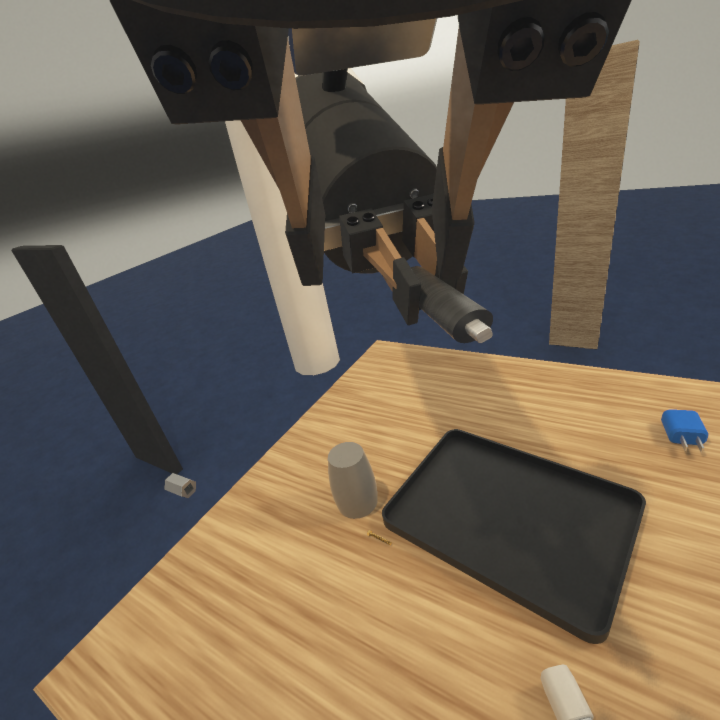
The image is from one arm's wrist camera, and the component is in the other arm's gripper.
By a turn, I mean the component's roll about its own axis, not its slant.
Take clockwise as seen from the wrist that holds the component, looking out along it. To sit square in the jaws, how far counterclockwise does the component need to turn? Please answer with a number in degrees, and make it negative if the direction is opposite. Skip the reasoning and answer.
16
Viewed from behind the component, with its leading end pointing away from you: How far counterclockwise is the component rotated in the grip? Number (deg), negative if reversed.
-16
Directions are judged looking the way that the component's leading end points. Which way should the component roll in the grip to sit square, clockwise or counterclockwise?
Counterclockwise
